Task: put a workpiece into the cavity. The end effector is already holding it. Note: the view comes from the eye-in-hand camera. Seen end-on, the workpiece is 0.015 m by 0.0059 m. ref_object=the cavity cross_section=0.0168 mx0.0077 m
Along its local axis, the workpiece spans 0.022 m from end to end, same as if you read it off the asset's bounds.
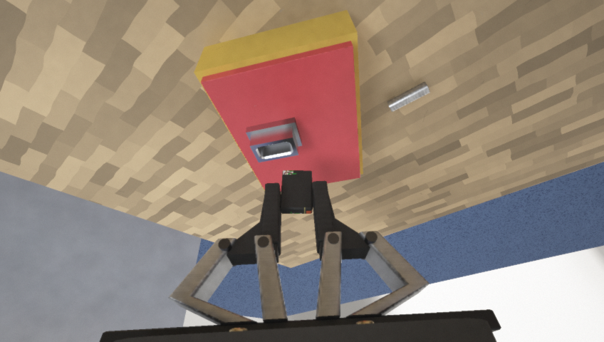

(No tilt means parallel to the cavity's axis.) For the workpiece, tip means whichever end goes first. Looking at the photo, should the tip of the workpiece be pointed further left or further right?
It should be pointed further left.

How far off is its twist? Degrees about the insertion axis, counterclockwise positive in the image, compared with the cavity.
-11.9

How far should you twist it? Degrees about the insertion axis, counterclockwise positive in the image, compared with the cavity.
+11.9

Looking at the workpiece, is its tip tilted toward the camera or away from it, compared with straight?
toward

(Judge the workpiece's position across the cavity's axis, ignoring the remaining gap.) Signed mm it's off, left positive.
-11 mm

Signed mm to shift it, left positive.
11 mm

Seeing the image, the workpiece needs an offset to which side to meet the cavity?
The left

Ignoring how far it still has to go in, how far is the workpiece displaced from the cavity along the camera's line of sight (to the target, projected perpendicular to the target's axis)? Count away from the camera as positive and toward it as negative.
+7 mm
